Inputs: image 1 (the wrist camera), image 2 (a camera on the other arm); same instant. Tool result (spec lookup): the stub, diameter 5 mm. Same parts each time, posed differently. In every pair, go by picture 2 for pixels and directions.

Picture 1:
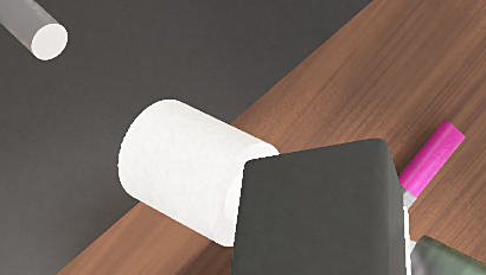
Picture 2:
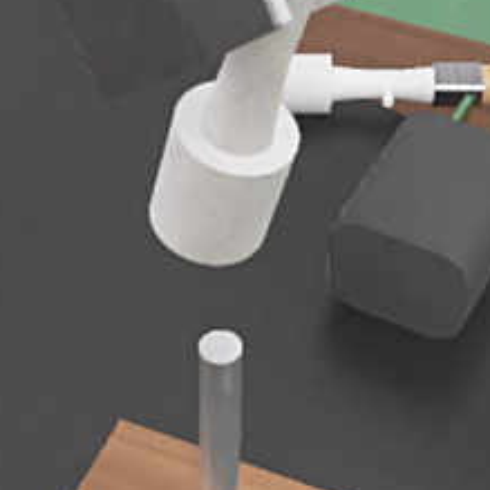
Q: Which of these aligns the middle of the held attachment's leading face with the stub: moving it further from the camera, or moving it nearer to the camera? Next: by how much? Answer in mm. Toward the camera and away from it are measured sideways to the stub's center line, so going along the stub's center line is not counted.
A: 1.1 mm further
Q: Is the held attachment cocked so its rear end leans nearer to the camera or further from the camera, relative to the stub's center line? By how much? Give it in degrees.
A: 5 deg nearer
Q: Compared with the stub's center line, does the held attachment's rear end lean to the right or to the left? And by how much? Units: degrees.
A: 12 deg right

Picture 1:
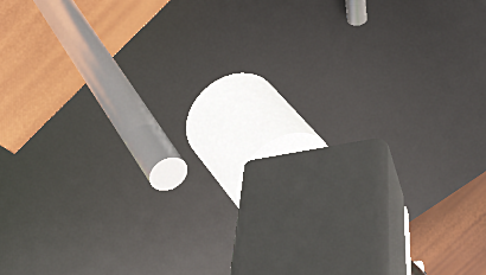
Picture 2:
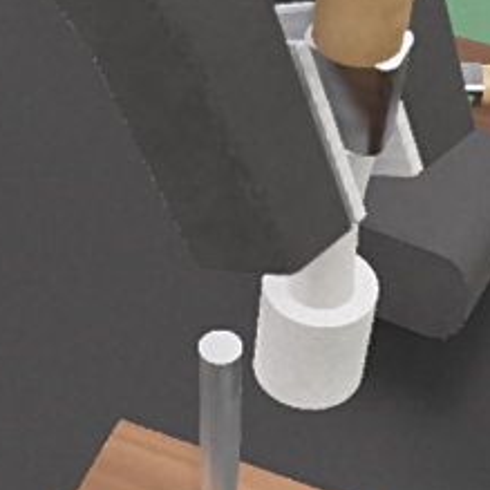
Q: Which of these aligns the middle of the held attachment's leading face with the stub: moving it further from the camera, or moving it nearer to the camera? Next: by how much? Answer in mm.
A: 3.4 mm further
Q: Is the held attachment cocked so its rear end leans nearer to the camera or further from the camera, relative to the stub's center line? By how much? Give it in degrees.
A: 1 deg further
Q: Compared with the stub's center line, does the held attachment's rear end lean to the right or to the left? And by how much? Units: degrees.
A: 3 deg right
